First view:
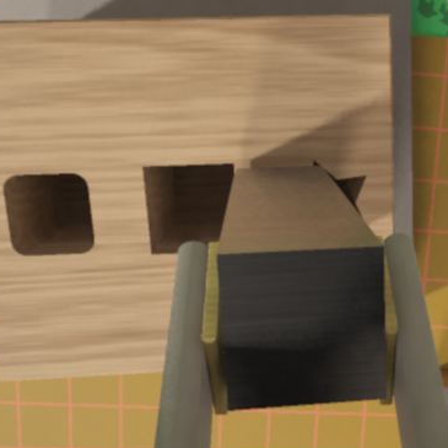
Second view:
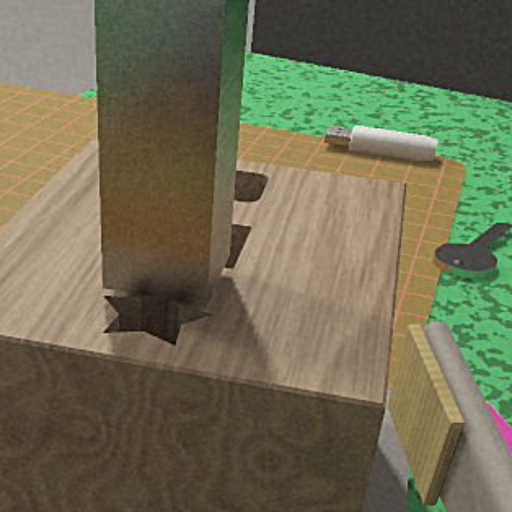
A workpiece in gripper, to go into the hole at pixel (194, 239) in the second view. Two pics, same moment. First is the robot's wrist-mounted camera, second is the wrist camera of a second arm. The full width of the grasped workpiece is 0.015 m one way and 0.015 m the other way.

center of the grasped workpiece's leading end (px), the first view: x=281, y=209
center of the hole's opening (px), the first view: x=192, y=209
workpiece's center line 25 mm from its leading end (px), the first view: x=286, y=235
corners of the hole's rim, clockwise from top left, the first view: x=142, y=166, x=233, y=163, x=240, y=250, x=151, y=254
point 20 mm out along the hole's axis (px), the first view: x=176, y=230
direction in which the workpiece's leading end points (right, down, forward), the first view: [-0.14, -0.26, 0.96]
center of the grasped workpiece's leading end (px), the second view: x=168, y=270
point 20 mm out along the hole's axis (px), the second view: x=201, y=116
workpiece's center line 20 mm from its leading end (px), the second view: x=172, y=137
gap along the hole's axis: 2.2 mm
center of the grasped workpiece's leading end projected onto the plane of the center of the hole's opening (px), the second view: x=167, y=284
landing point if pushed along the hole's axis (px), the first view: x=281, y=207

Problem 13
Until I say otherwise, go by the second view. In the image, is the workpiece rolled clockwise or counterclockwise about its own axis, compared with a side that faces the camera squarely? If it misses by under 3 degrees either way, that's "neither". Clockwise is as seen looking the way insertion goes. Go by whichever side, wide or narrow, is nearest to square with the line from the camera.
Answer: clockwise

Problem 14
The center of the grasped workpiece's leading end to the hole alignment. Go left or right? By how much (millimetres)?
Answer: right, 3.8 mm

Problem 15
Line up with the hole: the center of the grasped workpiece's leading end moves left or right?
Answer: right

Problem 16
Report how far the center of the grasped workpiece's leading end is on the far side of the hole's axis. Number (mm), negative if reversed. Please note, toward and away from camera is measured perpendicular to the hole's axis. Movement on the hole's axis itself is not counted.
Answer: -15.5

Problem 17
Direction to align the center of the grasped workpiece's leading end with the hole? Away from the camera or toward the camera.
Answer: away

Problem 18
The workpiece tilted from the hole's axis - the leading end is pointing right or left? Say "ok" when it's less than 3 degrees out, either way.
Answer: ok

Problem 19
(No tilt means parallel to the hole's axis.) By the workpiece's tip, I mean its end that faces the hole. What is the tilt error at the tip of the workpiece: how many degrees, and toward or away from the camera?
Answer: 2° away from the camera

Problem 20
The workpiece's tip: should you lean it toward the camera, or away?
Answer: toward
